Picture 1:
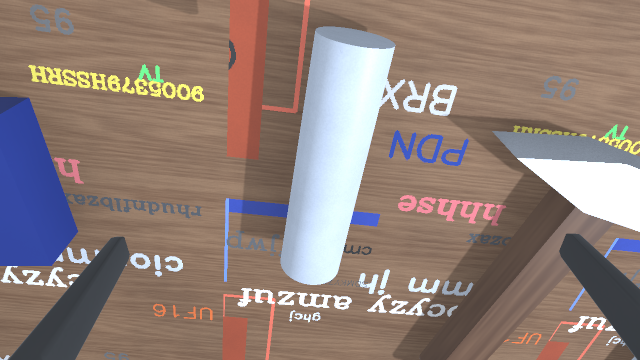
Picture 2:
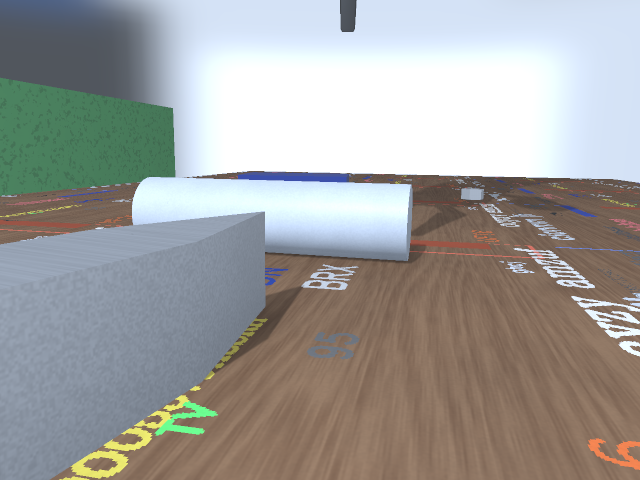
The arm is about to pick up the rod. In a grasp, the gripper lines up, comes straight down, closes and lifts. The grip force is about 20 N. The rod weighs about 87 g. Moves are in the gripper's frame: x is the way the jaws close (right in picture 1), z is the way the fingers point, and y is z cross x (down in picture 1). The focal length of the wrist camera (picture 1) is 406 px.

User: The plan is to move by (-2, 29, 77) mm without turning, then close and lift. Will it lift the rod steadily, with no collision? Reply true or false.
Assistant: false

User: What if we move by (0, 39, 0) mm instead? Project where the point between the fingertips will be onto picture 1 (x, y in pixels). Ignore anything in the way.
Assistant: (341, 346)

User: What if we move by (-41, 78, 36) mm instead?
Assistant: (234, 332)

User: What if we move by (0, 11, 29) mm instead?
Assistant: (338, 212)
